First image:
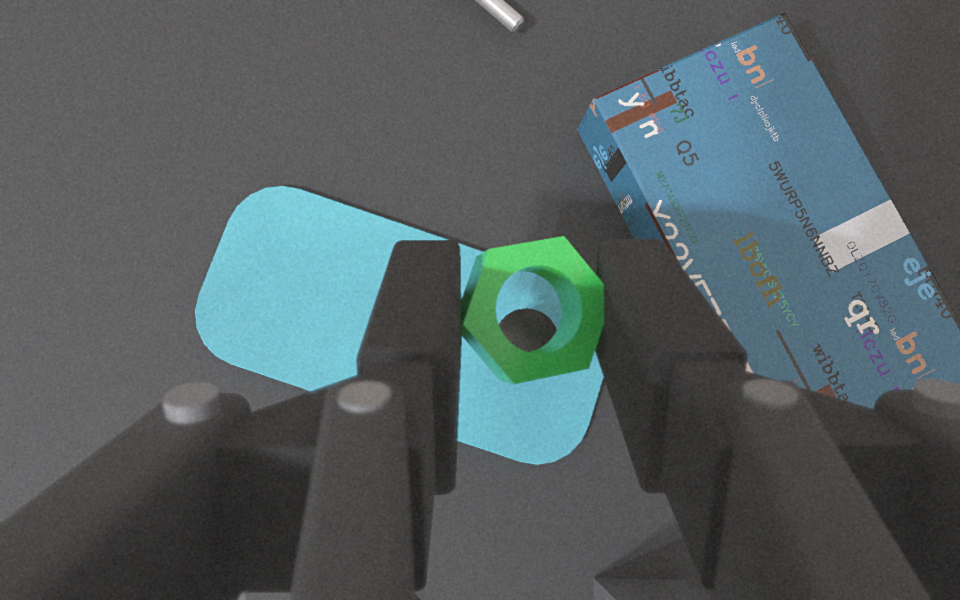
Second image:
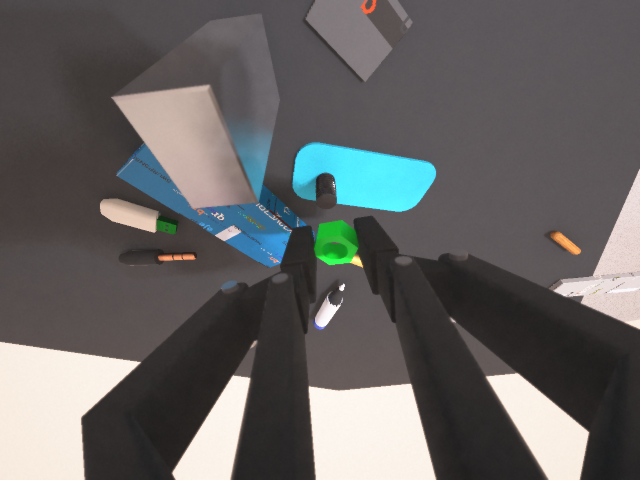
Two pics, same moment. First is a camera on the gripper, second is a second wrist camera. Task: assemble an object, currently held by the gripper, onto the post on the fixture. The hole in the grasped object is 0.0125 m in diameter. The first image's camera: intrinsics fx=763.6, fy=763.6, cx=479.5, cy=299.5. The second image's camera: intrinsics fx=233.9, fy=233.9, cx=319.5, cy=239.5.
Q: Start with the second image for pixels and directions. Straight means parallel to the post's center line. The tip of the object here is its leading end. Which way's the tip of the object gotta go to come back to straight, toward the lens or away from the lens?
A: Toward
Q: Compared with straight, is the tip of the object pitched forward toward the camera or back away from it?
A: The tip is pitched back away from the camera.
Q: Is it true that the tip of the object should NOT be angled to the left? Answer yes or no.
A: no
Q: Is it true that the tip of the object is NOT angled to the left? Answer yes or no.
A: yes
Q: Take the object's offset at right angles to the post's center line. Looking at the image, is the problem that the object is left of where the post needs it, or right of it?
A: It's right of it.
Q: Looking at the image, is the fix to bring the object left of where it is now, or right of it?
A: The fix is to bring it left.
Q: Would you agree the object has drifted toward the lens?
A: No
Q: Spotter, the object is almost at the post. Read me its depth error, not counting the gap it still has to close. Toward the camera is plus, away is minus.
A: -1.8 mm
